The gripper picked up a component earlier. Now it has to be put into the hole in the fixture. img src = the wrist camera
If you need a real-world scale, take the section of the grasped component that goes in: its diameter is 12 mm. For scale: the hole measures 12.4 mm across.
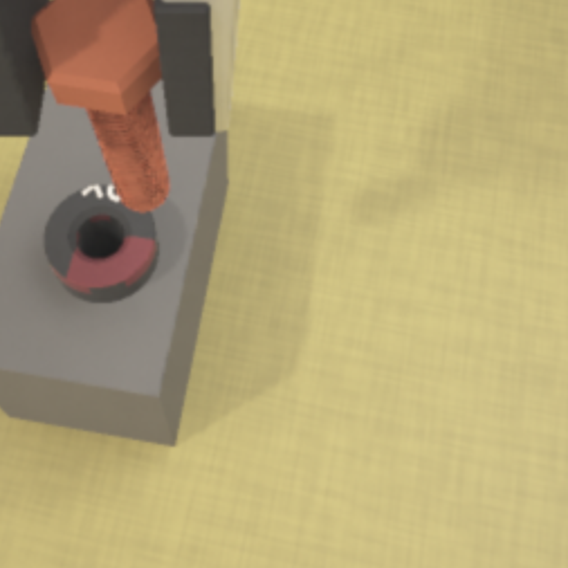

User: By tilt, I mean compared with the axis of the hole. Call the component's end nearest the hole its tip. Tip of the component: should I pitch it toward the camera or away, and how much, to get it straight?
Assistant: Toward, 7°
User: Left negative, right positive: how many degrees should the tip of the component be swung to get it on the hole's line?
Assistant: -2°
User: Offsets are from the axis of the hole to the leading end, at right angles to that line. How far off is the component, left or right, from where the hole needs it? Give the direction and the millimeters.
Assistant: 13 mm right
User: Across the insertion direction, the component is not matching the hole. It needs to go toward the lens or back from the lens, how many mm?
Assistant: Back from the lens, 5 mm.
